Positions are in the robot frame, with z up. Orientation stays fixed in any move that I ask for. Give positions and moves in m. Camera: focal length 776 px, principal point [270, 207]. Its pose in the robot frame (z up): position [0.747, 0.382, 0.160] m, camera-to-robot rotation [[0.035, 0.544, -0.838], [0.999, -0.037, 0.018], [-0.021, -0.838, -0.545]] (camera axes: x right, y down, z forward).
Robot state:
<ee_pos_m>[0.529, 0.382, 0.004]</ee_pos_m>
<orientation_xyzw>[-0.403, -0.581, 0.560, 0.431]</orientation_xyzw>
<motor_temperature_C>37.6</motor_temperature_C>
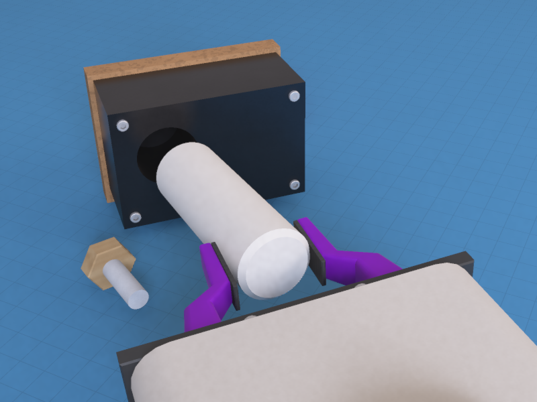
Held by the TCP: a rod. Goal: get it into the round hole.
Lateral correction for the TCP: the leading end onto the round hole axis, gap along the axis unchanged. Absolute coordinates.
[0.530, 0.380, 0.000]

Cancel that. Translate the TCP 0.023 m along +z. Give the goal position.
[0.529, 0.382, 0.027]
